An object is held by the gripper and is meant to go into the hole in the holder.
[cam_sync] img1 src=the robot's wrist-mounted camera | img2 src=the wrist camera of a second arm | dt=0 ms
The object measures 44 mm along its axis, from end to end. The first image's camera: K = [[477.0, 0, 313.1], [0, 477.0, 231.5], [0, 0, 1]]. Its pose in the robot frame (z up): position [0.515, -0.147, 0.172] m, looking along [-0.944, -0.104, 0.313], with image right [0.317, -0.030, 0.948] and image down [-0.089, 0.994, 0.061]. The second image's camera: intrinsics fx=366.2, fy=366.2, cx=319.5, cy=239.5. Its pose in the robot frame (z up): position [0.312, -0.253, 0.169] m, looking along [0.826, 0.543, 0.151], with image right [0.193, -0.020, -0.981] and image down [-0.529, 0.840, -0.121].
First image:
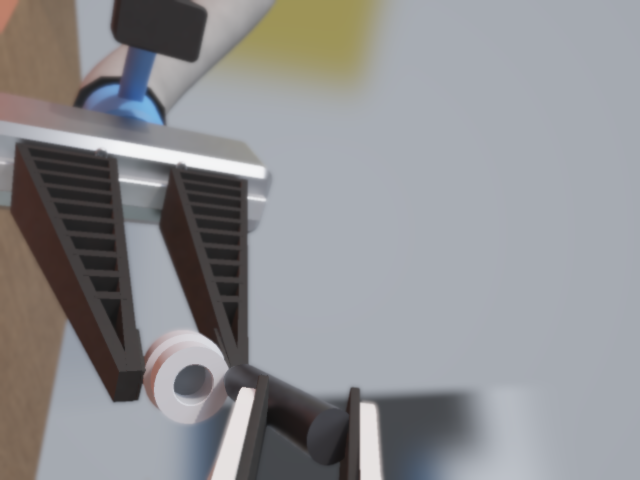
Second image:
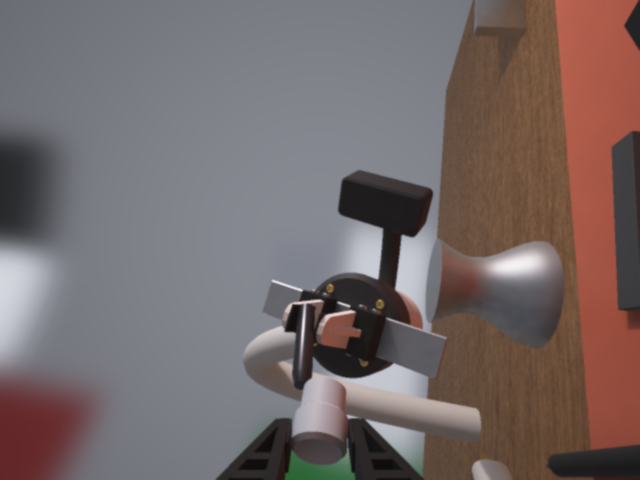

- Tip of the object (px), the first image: [235, 378]
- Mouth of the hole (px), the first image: [193, 384]
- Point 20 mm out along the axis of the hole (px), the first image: [210, 407]
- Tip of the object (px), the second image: [301, 385]
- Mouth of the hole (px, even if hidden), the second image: [325, 390]
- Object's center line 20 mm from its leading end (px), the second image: [304, 346]
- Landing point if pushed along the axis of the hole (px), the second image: [301, 386]
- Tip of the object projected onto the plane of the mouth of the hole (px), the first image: [235, 378]

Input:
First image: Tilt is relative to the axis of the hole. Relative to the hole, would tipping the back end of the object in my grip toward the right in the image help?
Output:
No

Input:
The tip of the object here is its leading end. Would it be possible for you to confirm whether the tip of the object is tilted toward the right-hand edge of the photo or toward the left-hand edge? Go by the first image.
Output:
It is tilted toward the left-hand edge.

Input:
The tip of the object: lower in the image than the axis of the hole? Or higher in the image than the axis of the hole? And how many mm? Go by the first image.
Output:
Higher, 0.7 mm

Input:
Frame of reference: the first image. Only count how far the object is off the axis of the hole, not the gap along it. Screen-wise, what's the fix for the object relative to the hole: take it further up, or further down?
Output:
Take it further down on the screen.

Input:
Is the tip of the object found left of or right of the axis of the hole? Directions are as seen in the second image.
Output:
Left

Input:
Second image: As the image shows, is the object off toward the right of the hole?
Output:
No

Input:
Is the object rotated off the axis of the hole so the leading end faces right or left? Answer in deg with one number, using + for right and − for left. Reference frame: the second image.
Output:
6
